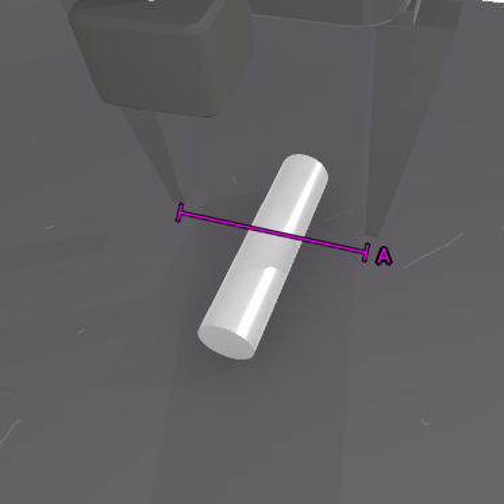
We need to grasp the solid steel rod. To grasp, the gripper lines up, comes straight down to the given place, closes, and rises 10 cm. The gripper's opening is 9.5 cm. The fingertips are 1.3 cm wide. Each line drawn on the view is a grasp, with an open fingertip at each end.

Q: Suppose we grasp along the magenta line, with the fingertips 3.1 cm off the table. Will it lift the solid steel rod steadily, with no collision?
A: No.
